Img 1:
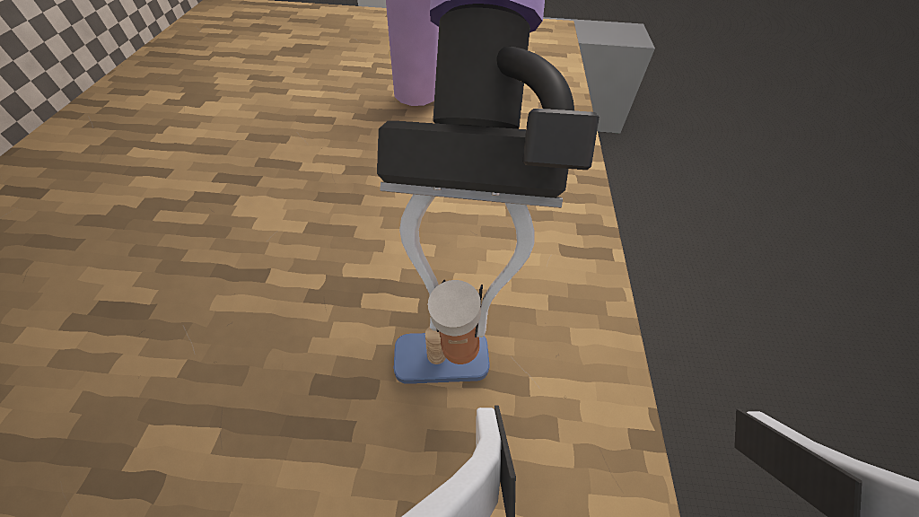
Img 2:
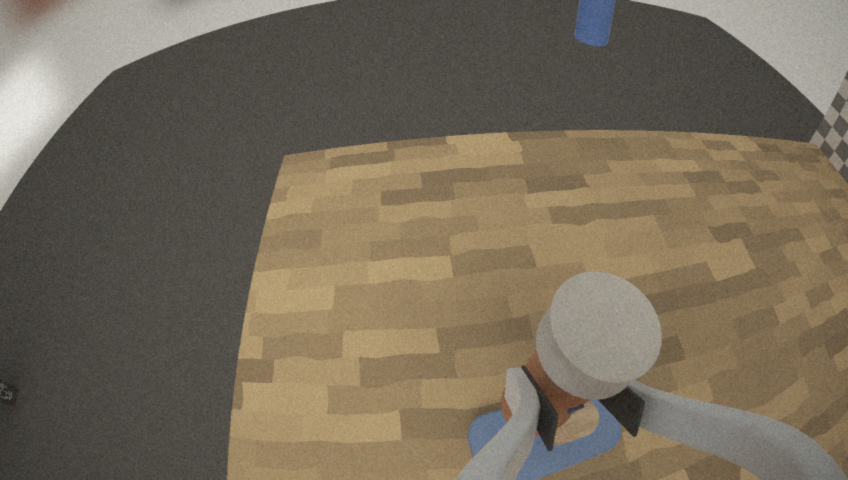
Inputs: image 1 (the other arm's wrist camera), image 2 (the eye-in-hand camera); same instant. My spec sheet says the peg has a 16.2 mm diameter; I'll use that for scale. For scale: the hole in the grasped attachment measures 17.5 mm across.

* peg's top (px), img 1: (435, 334)
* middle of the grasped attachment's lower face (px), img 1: (460, 346)
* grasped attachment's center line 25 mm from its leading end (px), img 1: (458, 332)
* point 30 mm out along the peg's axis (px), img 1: (434, 314)
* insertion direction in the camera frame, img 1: [-0.03, 0.61, 0.79]
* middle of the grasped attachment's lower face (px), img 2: (534, 403)
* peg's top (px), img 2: (581, 417)
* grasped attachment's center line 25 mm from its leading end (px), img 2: (554, 383)
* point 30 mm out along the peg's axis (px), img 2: (609, 402)
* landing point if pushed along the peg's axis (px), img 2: (532, 405)
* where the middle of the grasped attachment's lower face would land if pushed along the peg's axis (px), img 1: (460, 348)

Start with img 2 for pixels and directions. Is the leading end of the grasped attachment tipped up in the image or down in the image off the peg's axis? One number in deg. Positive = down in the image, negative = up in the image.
4.2

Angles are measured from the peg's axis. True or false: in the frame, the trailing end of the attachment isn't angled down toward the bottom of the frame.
True

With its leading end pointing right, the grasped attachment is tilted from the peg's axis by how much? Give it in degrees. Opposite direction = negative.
-4.3

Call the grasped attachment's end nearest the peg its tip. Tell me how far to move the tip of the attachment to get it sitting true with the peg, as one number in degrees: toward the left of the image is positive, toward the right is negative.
-4.3°

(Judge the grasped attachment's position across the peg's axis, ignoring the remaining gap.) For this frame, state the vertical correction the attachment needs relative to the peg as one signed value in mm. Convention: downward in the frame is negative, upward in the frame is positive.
-8.0 mm

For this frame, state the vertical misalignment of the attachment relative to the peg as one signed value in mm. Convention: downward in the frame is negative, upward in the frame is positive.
+8.0 mm
